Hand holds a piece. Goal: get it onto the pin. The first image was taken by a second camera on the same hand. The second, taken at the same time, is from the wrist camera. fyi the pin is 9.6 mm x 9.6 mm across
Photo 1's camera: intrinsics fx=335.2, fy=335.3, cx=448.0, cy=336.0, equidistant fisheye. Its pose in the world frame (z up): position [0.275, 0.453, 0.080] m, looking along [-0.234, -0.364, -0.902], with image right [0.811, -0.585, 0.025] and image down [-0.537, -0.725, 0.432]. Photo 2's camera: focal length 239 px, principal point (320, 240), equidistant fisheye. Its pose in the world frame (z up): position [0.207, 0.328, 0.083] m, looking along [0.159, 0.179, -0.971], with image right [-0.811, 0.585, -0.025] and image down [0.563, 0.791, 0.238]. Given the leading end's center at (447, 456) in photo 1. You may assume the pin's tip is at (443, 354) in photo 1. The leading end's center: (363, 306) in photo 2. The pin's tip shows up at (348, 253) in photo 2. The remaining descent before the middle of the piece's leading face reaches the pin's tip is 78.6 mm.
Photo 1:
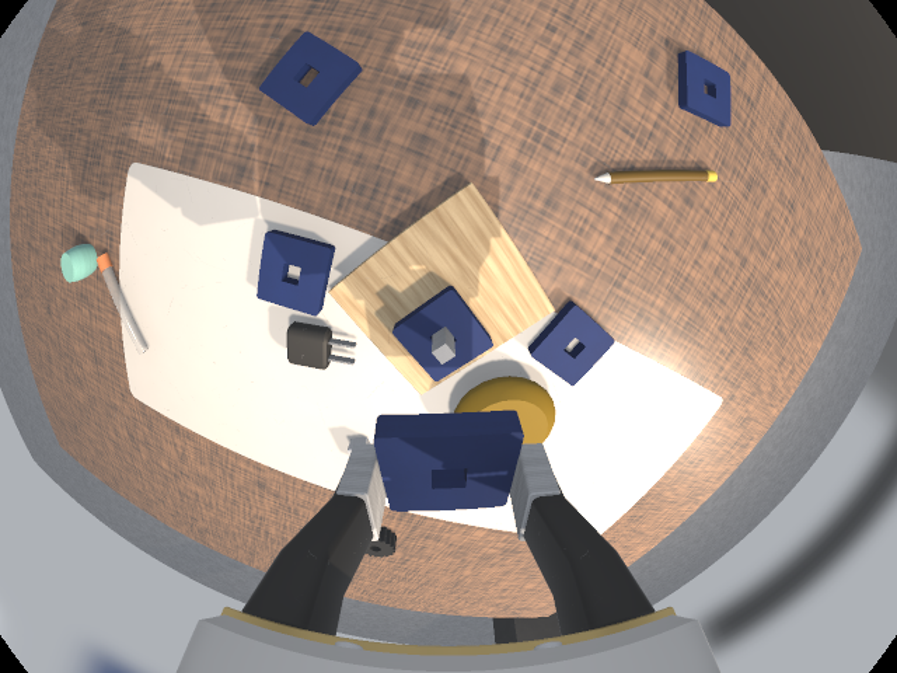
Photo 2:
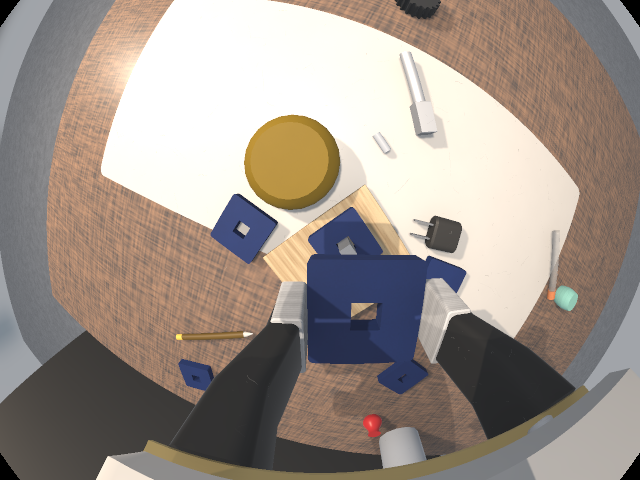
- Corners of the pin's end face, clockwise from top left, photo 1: (431, 352), (445, 343), (455, 355), (441, 364)
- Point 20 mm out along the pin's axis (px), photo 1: (444, 373)
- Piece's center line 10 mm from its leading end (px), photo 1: (449, 478)
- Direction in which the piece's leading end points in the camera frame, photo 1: [-0.06, -0.53, 0.85]
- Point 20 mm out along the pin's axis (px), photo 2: (350, 261)
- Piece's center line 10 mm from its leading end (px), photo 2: (366, 316)
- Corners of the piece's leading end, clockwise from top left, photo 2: (309, 253), (419, 254), (407, 348), (310, 350)
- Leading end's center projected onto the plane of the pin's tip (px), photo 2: (347, 253)
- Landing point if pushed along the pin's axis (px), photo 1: (444, 353)

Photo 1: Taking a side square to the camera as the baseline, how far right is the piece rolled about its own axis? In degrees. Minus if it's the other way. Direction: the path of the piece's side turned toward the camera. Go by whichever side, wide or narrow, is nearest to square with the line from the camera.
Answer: 3

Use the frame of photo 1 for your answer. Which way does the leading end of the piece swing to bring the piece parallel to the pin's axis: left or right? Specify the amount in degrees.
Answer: Right, 2°

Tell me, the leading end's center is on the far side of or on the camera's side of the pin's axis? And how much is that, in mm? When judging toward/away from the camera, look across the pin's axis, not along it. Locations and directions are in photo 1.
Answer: Camera's side, 0.3 mm

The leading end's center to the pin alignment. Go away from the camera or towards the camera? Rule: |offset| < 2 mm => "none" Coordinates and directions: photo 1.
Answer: none

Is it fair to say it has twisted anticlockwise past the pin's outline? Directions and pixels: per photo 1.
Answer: No

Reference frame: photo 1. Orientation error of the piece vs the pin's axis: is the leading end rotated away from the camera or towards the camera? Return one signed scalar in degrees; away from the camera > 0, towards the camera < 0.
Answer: -6
